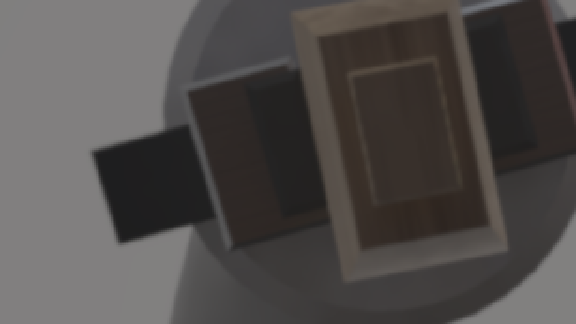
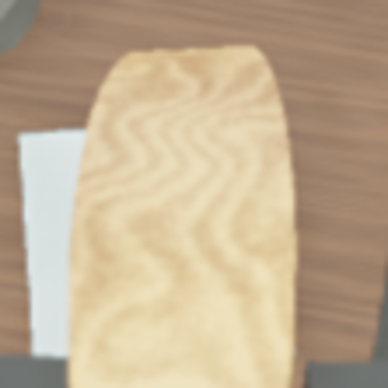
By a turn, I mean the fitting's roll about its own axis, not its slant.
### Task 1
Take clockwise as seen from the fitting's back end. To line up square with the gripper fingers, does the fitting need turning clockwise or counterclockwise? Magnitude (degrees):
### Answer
4.8° clockwise
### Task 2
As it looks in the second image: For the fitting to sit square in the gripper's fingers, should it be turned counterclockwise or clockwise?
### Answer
clockwise
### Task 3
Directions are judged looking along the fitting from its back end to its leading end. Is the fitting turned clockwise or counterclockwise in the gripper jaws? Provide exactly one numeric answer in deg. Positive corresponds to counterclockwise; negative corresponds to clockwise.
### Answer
4.8
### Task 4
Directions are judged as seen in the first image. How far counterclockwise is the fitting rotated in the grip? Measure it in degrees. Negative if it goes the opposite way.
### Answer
-4.8
